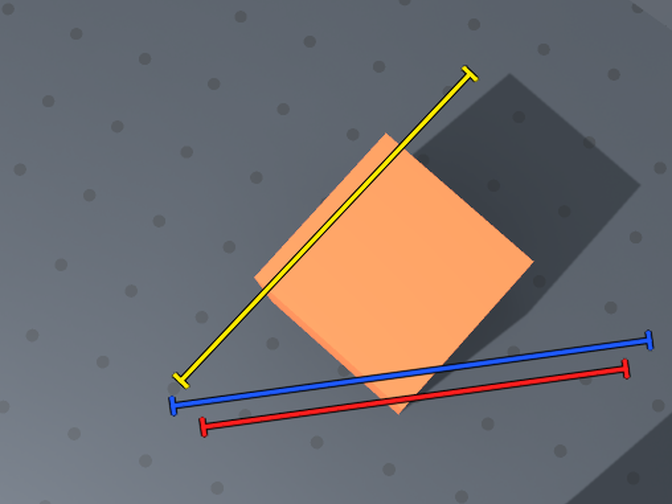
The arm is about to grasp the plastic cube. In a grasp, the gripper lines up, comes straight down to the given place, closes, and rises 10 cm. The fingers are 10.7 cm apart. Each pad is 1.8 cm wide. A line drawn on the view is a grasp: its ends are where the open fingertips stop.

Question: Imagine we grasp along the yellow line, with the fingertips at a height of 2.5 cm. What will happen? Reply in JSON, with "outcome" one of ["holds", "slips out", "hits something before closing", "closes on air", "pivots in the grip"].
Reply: {"outcome": "holds"}
